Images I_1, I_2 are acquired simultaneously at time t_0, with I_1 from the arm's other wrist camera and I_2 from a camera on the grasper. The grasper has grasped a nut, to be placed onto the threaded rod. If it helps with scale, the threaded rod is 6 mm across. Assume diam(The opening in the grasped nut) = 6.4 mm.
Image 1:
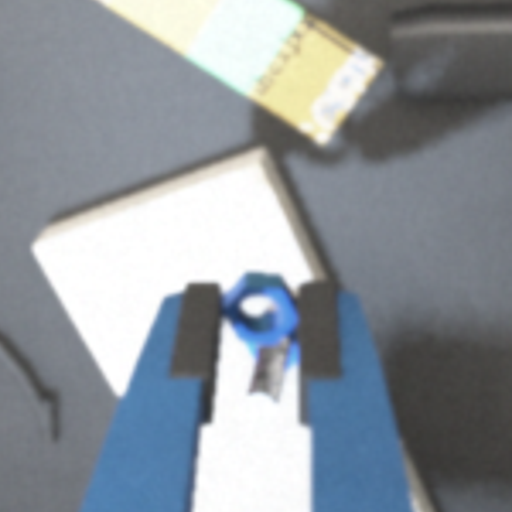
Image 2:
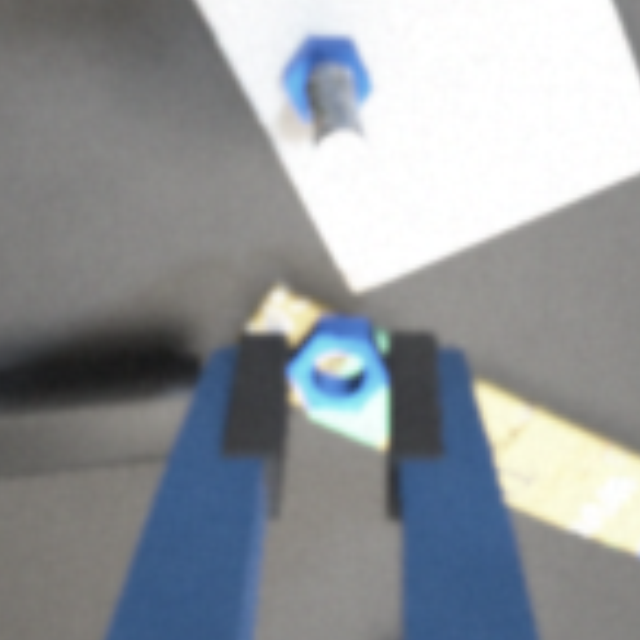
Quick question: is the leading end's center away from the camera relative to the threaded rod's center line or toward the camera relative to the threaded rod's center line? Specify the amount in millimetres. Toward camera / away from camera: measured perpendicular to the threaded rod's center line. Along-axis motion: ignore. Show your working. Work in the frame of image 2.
Image 2: leading end at [339, 351], threaded rod at [343, 157]
Image 1: leading end at [260, 297], threaded rod at [259, 409]
Let g be the gap along the axis, d the offset away from image 2's camera, and s the offset to the right in image 2
s ≈ -3.9 mm
In image 2 it looks 21.4 mm out along the axis: 0.46 g + 0.89 d + 0.03 s = 21.4
In image 1 it looks -16.1 mm out along the axis: 0.61 g - 0.75 d + 0.26 s = -16.1
Solving: g = 3.1 mm, d = 22.6 mm
=> away, 22.6 mm

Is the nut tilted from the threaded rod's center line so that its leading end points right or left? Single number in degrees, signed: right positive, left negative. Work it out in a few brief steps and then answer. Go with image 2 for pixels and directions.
Leading end at [339, 351]
10 mm back along its center line: [337, 401]
If it were straight, that would be at [347, 404]
The difference has a component of 10.0 px left
At about 9.26 px/mm, that's 10.0 / 9.26 = 1.1 mm
Its tail end leans asin(1.1 / 10) = 6° that way, so its leading end points right
=> 6

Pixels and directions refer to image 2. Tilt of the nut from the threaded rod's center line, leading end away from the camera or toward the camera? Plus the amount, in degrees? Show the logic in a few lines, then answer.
If it were straight, the nut would be seen about 36° from end-on
It's seen about 33° from end-on
Its tail end leans 36 - 33 = 3° toward the camera, so its leading end points away from the camera
=> away, 3°

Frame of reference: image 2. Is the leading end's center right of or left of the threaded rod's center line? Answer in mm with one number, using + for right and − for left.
-3.9
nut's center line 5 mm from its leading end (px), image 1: [259, 316]
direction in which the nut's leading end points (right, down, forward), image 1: [0.02, -0.50, 0.87]
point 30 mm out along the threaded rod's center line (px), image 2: [373, 314]
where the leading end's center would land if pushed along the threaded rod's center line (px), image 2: [337, 335]
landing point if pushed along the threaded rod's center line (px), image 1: [263, 286]

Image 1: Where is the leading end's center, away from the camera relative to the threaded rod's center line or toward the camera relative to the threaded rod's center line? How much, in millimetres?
toward, 22.7 mm

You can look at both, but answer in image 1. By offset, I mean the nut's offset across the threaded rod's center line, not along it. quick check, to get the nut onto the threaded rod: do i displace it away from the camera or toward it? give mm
away from the camera, 22.7 mm

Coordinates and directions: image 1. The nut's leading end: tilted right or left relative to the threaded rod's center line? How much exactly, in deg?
left, 7°
